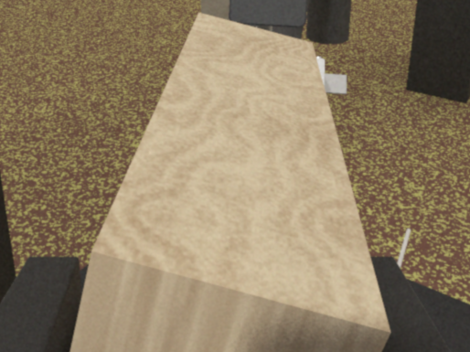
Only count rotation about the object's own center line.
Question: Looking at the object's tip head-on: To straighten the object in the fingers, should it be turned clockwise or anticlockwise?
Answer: clockwise
